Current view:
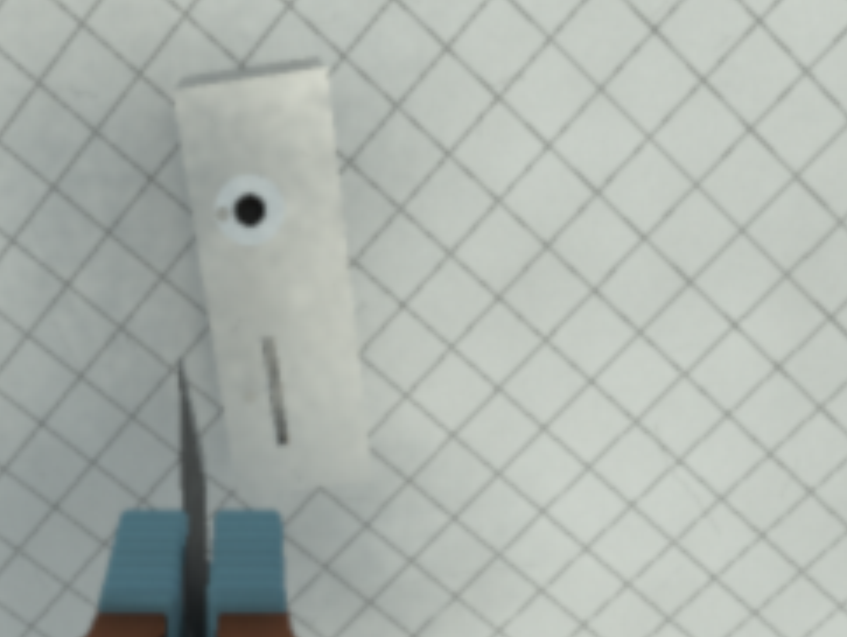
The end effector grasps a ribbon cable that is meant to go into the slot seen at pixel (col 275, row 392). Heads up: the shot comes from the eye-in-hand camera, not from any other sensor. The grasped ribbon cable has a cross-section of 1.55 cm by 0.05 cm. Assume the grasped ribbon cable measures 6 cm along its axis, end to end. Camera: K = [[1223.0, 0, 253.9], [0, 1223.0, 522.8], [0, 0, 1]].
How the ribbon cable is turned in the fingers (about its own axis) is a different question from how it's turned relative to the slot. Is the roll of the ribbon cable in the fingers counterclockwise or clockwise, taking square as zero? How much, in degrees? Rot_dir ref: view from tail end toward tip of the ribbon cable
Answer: counterclockwise, 10°
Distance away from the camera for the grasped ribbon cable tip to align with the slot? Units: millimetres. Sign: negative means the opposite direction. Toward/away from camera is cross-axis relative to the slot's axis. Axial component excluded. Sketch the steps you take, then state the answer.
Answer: Tip at (191, 407), slot at (275, 392)
Gap along the axis ≈ 12.0 mm
Pushed straight in, it lands at (195, 381)
Its miss has a component of 7.3 px toward the camera
Scale that way ≈ 6.54 px/mm
Offset = 7.3 / 6.54 = 1.1 mm
Answer: 1.1
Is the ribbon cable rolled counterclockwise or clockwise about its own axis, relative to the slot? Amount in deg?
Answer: counterclockwise, 2°
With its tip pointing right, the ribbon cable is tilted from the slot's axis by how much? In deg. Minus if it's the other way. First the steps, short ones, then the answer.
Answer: Tip at (191, 407)
50 mm back along its center line: (199, 618)
If it were straight, that would be at (168, 566)
The difference has a component of 32.1 px right
At about 9.88 px/mm, that's 32.1 / 9.88 = 3.2 mm
Its tail end leans asin(3.2 / 50) = 4° that way, so its tip points left
Answer: -4
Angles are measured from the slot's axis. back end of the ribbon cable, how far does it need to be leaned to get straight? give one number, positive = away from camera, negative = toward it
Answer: -7°
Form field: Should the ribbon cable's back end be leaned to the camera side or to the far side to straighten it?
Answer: The back end should be leaned 7° to the camera side.
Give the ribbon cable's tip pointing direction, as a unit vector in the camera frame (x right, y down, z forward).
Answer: [-0.06, -0.51, 0.86]
